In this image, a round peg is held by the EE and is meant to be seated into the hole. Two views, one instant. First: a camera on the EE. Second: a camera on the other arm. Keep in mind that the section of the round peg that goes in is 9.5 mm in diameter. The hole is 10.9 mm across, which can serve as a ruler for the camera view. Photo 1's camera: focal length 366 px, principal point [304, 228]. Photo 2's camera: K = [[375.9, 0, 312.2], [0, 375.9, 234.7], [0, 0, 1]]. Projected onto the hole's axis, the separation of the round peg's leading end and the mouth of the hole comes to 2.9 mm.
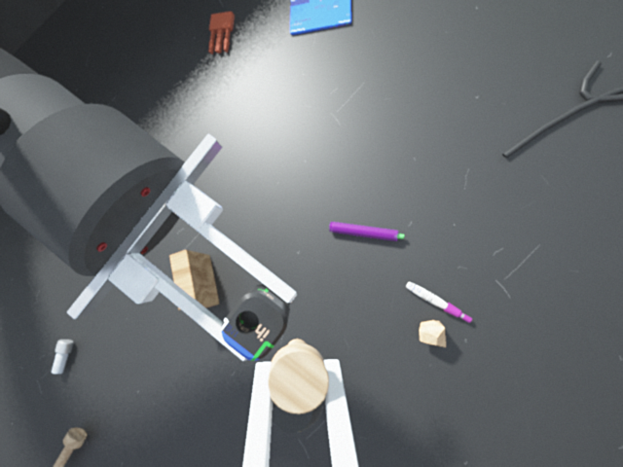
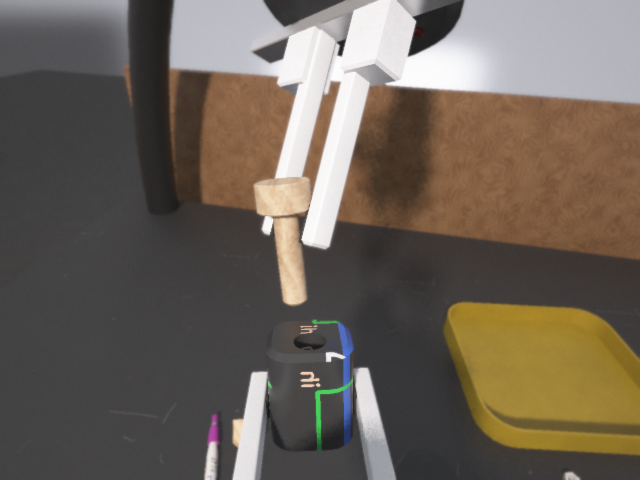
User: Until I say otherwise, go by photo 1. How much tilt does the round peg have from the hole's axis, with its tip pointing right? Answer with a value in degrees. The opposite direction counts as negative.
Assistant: -1

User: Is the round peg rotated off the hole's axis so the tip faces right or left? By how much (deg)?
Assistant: 1 degree left

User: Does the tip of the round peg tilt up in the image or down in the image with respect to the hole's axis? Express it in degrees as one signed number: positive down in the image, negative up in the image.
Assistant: 4

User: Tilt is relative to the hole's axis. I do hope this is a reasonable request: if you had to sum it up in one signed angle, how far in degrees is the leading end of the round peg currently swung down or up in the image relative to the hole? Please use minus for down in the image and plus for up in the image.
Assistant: -4°

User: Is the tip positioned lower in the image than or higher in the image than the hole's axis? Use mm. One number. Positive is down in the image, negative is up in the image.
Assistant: 11

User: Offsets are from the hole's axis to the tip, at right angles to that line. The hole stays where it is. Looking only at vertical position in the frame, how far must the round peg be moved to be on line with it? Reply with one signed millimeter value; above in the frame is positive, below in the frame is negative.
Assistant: +11 mm

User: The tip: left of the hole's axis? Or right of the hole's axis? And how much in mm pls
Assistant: 23 mm right

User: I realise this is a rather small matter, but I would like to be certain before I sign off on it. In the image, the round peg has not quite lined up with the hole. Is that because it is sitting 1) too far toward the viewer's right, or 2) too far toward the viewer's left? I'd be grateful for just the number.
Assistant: 1
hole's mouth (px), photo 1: [247, 322]
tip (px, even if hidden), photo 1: [297, 349]
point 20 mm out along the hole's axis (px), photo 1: [239, 333]
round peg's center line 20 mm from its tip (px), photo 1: [297, 360]
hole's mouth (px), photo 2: [310, 341]
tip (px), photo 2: [295, 301]
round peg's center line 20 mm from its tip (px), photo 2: [289, 252]
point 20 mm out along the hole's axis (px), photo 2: [308, 283]
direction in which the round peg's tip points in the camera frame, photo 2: [0.09, 0.96, 0.28]
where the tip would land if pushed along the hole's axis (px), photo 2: [295, 308]
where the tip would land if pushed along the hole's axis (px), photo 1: [297, 347]

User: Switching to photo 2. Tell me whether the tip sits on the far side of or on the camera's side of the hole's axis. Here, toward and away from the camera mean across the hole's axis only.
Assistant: far side

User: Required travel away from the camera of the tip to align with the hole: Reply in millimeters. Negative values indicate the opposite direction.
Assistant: -25
